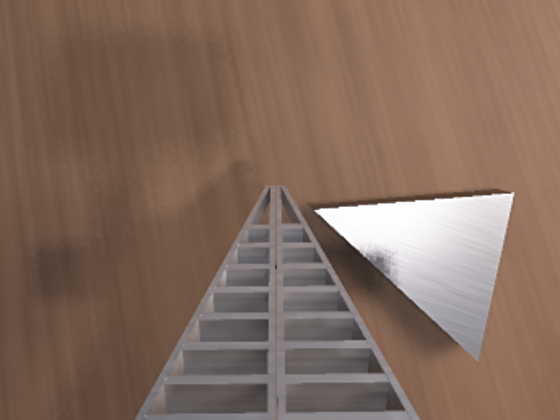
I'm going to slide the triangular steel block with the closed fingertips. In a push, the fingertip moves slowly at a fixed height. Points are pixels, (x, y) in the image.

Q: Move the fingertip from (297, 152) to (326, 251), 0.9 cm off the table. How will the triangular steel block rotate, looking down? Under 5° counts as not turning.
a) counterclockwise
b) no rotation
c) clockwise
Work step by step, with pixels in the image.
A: In the image, it goes mostly down.
The center of mass is at (429, 248).
The push's line passes left of the center of mass.
Pushing down, left of the center of mass, turns it counterclockwise.
Answer: a
